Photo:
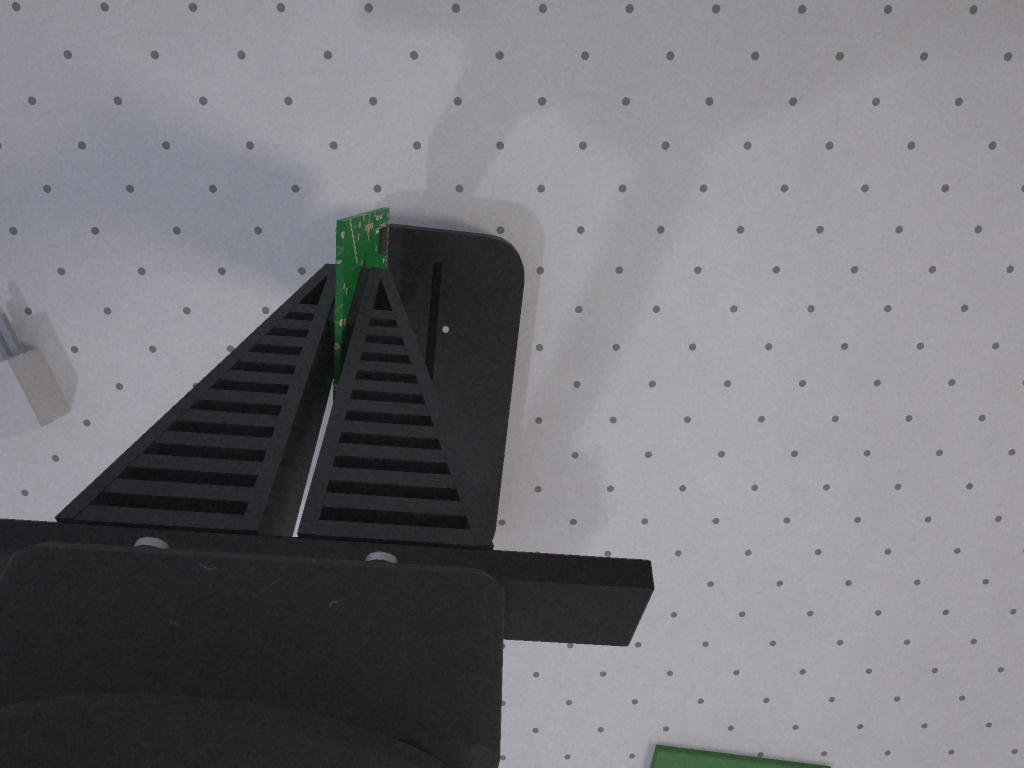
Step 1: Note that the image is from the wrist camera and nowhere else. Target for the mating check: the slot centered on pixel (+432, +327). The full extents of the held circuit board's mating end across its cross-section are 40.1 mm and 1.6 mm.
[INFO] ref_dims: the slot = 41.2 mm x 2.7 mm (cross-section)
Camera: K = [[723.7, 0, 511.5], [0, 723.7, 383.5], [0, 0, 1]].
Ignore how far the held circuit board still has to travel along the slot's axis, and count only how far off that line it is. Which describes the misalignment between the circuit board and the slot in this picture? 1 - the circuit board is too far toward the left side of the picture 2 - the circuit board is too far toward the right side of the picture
1
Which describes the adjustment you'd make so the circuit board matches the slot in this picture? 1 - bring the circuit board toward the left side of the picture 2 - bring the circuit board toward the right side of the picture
2
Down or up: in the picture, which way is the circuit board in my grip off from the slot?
up
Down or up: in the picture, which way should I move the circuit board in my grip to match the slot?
down
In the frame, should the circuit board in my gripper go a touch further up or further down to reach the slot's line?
down
